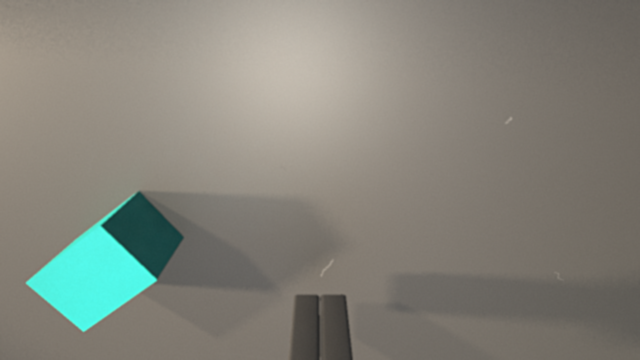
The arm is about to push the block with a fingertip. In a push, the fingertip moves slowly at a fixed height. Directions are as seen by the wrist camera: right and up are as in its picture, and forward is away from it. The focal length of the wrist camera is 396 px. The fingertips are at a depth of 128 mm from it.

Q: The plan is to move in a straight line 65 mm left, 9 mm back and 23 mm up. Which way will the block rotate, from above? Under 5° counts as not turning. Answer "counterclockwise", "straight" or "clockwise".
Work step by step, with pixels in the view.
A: The push goes from (320, 313) to (103, 247).
In the view, it goes mostly left.
The center of mass is at (112, 257). Projected to the push's height, it's at (109, 261).
The push's line passes above the center of mass.
Pushing left, above the center of mass, turns it counterclockwise.
Answer: counterclockwise

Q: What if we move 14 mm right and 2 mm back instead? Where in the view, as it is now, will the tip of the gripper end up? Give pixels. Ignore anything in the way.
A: (362, 315)
